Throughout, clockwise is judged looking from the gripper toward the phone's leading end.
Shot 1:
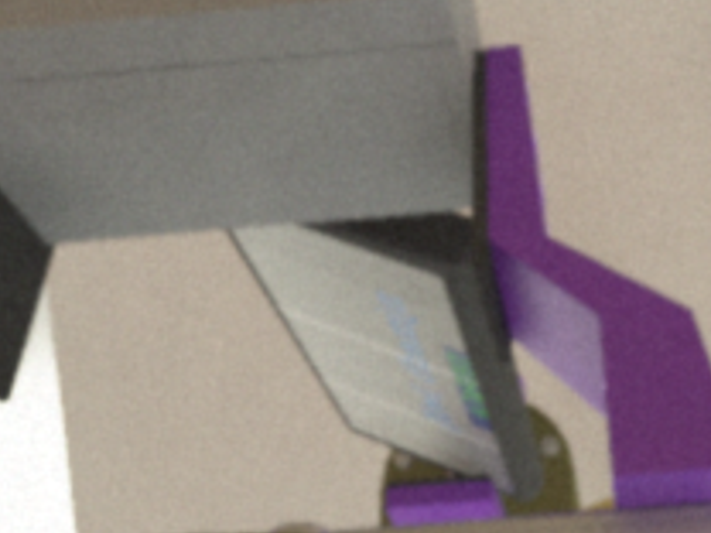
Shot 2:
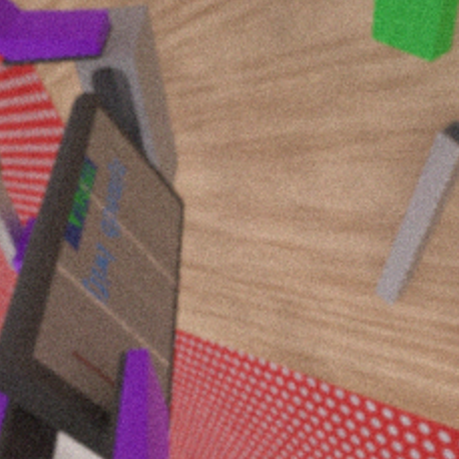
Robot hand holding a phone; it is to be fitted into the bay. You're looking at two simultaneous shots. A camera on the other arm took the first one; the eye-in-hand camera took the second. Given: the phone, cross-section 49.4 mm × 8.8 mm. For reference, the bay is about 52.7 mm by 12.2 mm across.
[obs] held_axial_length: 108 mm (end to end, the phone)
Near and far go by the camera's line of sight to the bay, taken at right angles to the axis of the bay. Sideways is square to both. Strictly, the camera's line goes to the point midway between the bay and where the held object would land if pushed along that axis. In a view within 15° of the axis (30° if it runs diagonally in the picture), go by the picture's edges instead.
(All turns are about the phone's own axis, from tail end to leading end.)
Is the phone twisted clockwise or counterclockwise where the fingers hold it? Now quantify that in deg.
26 degrees counterclockwise
